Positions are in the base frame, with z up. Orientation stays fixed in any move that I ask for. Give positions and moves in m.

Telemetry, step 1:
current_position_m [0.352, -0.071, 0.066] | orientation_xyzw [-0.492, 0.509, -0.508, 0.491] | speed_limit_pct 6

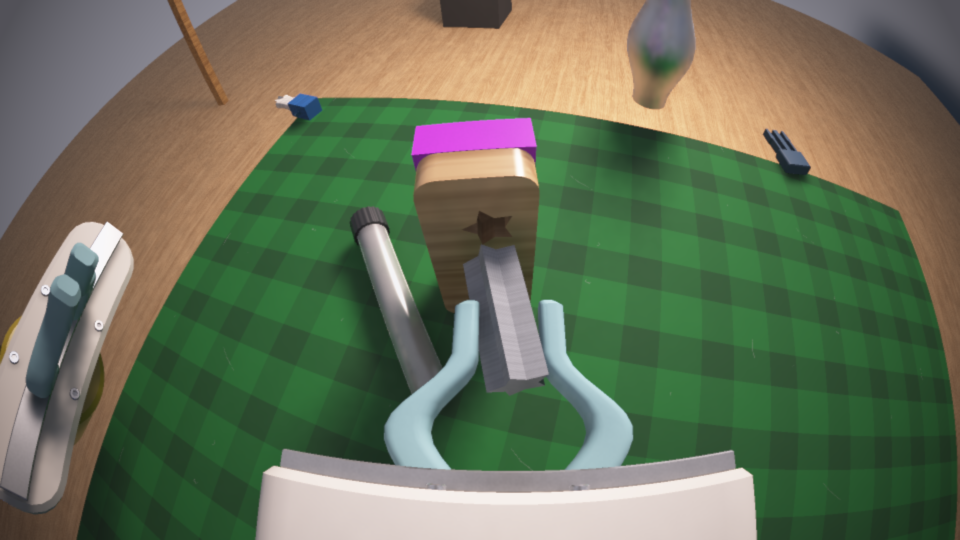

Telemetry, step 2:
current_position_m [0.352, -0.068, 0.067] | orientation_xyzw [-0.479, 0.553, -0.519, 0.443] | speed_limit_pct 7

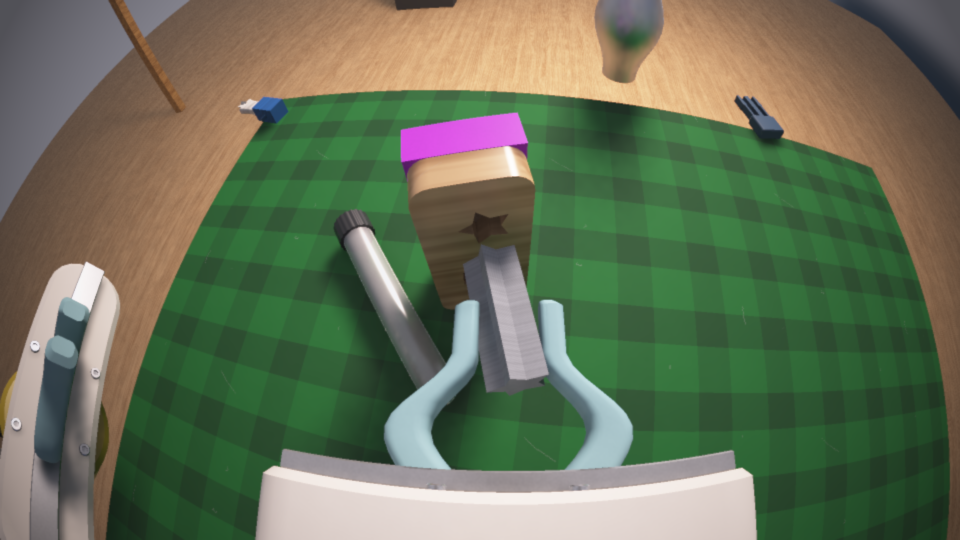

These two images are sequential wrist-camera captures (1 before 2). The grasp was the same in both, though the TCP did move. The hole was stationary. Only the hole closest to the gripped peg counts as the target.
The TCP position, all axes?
[0.352, -0.068, 0.067]

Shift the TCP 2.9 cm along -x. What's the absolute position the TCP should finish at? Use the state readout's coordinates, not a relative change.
[0.323, -0.068, 0.067]

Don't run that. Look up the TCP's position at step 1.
[0.352, -0.071, 0.066]

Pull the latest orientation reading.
[-0.479, 0.553, -0.519, 0.443]
